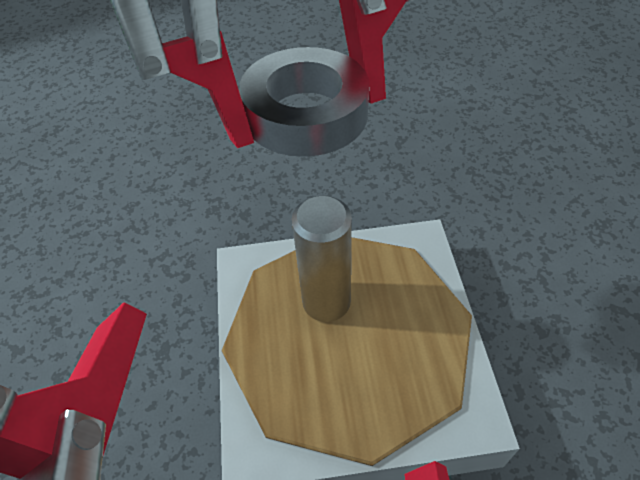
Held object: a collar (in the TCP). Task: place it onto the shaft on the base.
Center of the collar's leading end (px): (305, 115)
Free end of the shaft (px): (321, 214)
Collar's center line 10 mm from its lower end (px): (304, 87)
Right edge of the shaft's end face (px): (345, 212)
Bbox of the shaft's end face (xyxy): [296, 196, 346, 234]
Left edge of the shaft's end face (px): (296, 216)
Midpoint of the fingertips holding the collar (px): (308, 118)
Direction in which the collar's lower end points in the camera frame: [0.03, 0.63, 0.77]
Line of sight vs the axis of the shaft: 39 degrees
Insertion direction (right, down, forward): [0.04, 0.60, 0.80]
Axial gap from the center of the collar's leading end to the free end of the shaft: 0.037 m
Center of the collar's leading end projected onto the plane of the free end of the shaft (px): (312, 194)
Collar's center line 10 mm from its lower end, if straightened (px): (303, 88)
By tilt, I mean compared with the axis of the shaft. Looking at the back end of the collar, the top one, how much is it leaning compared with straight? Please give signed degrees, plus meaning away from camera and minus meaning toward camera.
+2°
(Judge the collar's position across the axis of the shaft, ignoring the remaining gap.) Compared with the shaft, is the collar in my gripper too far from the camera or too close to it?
It's too far from the camera.
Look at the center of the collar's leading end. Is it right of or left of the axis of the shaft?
Left
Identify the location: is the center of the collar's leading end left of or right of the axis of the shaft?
Left
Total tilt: 2 degrees
